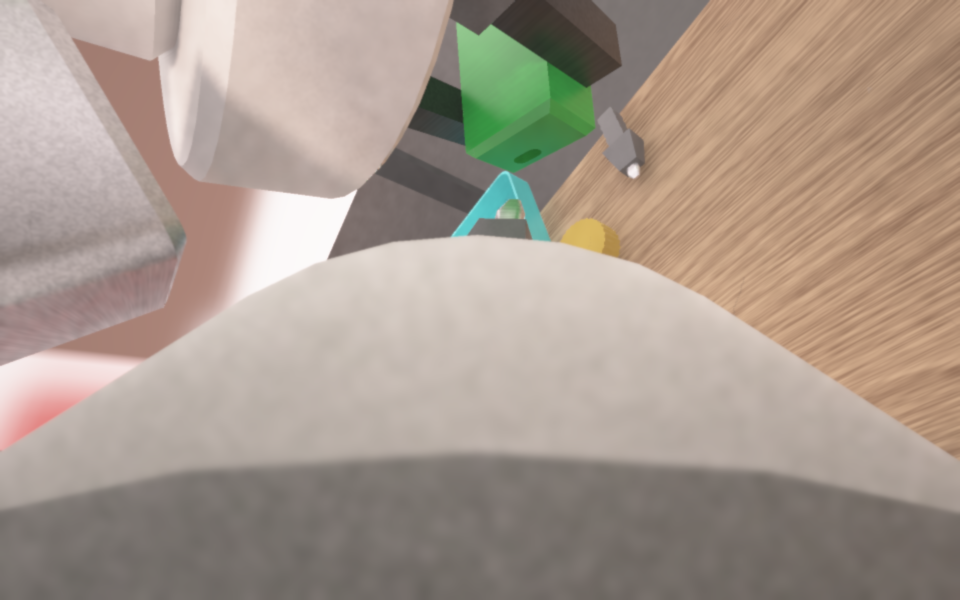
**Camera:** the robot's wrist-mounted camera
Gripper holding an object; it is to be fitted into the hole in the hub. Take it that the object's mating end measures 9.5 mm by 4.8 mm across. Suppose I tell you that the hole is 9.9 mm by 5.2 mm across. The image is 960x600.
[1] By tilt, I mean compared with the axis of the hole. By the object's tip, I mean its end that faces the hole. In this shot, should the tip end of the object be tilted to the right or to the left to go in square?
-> It should be tilted to the left.
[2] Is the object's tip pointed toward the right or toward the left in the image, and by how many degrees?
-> Toward the right, 16.1°
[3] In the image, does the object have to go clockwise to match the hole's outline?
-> No.
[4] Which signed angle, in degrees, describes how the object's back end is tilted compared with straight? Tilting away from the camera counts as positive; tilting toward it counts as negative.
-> -18.7°
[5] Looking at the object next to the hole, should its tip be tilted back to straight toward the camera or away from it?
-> Its tip should be tilted back toward the camera.
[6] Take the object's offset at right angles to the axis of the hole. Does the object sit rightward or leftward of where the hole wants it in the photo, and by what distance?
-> Leftward, 5.4 mm
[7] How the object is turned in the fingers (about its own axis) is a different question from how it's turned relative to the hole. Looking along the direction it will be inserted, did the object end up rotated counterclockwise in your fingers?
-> Yes
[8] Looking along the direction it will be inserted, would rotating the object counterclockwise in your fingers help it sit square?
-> No
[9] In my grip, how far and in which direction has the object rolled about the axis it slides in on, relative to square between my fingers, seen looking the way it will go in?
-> 19.1° counterclockwise
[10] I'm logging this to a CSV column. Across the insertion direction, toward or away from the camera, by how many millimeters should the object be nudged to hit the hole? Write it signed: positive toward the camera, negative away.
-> 4.3
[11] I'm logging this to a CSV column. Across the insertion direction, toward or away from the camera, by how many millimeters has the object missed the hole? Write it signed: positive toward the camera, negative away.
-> -4.3
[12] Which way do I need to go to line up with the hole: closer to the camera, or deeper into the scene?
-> Closer to the camera.
